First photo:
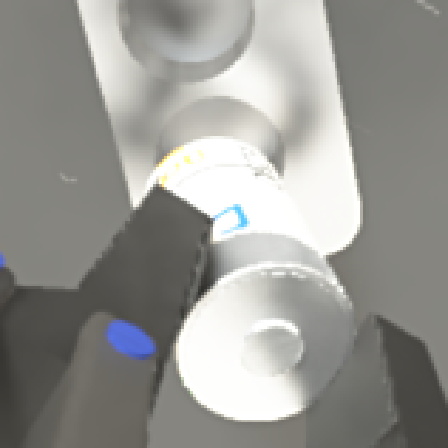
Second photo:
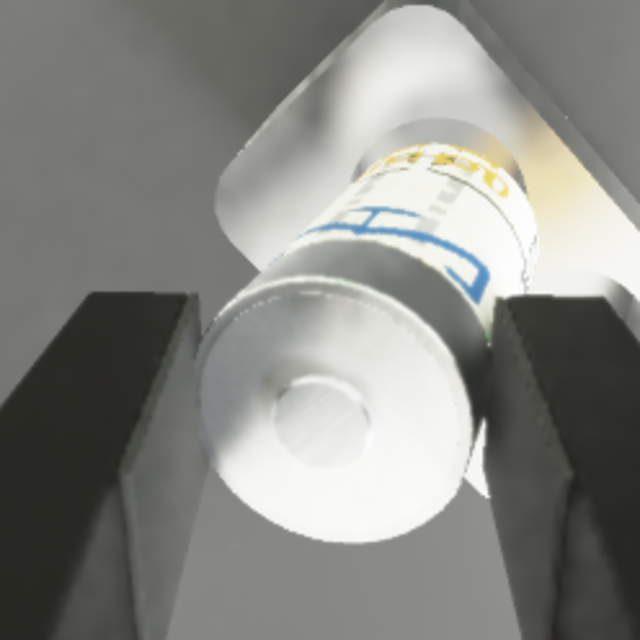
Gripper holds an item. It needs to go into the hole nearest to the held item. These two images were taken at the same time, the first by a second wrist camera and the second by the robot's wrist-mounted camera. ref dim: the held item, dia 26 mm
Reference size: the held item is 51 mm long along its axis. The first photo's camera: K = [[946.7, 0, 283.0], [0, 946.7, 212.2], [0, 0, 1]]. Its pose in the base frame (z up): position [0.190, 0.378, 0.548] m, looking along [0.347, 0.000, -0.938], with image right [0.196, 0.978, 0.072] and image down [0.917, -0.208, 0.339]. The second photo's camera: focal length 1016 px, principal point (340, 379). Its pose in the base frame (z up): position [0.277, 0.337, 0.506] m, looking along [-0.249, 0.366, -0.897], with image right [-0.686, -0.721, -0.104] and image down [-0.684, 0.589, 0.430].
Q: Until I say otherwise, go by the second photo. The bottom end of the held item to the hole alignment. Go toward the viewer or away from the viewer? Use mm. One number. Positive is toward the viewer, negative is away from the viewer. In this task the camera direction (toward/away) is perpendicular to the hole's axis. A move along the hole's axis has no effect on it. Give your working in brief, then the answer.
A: The second photo: leading end at (436, 243), hole at (436, 209)
The first photo: leading end at (213, 203), hole at (220, 160)
Let g be the gap along the axis, d the offset away from the second photo's camera, and s the offset to the right in the second photo
s ≈ 0.4 mm
In the second photo it looks 4.3 mm out along the axis: 0.28 g + 0.96 d = 4.3
In the first photo it looks 8.1 mm out along the axis: 0.29 g - 0.79 d - 0.54 s = 8.1
Solving: g = 22.8 mm, d = -2.2 mm
Answer: -2.2
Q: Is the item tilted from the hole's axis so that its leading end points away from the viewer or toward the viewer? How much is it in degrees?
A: 1° toward
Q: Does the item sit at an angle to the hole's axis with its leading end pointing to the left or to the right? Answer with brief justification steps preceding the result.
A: Leading end at (436, 243)
50 mm back along its center line: (325, 419)
If it were straight, that would be at (426, 425)
The difference has a component of 101.6 px to the left
At about 11.6 px/mm, that's 101.6 / 11.6 = 8.8 mm
Its tail end leans asin(8.8 / 50) = 10° that way, so its leading end points to the right
Answer: right
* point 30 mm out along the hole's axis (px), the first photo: (221, 208)
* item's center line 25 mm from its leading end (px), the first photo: (237, 264)
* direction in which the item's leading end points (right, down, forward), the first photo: [-0.22, -0.41, 0.88]
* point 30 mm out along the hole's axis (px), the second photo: (431, 276)
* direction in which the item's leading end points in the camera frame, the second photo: [0.28, -0.42, 0.86]
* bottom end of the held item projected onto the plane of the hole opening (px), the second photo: (439, 195)
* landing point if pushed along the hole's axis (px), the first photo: (213, 167)
